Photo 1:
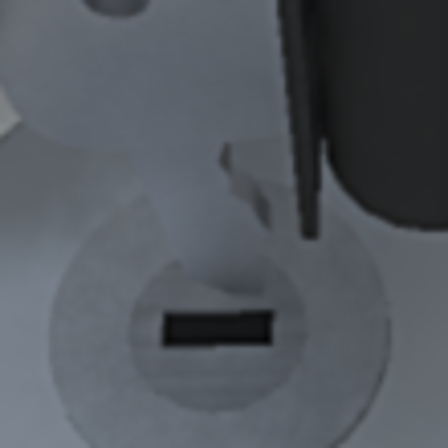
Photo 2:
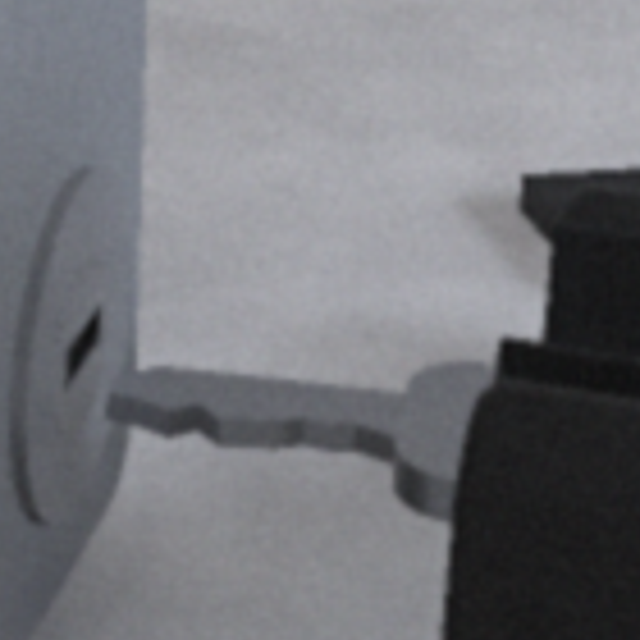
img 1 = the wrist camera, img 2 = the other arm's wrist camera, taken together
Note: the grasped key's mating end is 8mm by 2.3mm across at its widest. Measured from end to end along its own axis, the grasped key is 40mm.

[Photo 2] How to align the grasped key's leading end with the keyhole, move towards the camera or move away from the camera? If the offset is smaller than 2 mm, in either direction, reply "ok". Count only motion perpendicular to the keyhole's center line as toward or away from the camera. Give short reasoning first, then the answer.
Photo 2: tip at [109, 398], keyhole at [82, 346]
Photo 1: tip at [250, 281], keyhole at [217, 329]
Let g be the gap along the axis, d the offset away from photo 2's camera, and s the offset downward in photo 2
s ≈ 3.5 mm
In photo 2 it looks 2.5 mm out along the axis: 0.97 g + 0.25 d = 2.5
In photo 1 it looks 3.5 mm across the axis (right is positive): -0.7 d + 0.71 s = 3.5
Solving: g = 3.0 mm, d = -1.5 mm
Answer: ok

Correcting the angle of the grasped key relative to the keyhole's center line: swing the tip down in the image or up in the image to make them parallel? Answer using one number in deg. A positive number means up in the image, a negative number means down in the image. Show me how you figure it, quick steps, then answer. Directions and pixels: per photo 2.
Tip at [109, 398]
20 mm back along its center line: [384, 429]
If it were straight, that would be at [381, 440]
The difference has a component of 10.5 px up in the image
At about 14.11 px/mm, that's 10.5 / 14.11 = 0.7 mm
Its back end leans asin(0.7 / 20) = 2° that way, so its tip points down in the image
Answer: 2

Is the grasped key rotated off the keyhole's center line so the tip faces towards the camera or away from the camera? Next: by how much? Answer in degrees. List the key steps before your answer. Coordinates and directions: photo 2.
If it were straight, the grasped key would be seen about 76° from end-on
It's seen about 80° from end-on
Its back end leans 80 - 76 = 4° away from the camera, so its tip points towards the camera
Answer: 4 deg towards

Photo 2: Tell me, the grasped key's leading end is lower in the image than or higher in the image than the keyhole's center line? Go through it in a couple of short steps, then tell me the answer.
Tip at [109, 398], keyhole at [82, 346]
Gap along the axis ≈ 3.0 mm
Pushed straight in, it lands at [70, 392]
Its miss has a component of 47.1 px down in the image
Scale that way ≈ 13.61 px/mm
Offset = 47.1 / 13.61 = 3.5 mm
Answer: Lower
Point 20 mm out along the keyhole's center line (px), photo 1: [173, 190]
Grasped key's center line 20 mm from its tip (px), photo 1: [185, 132]
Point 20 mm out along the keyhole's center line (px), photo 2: [349, 386]
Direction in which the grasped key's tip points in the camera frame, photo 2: [-0.97, -0.10, 0.20]
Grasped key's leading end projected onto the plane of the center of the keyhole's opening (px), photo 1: [255, 300]
